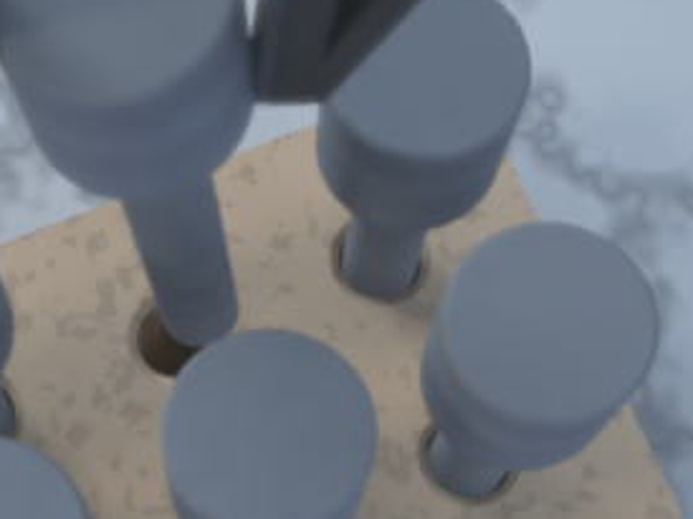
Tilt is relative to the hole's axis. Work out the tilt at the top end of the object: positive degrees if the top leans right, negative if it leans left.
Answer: -3.7°
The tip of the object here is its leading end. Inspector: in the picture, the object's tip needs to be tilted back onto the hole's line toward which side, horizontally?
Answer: Left
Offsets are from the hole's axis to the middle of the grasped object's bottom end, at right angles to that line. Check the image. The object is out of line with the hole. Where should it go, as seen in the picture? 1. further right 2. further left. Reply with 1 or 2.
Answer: 2
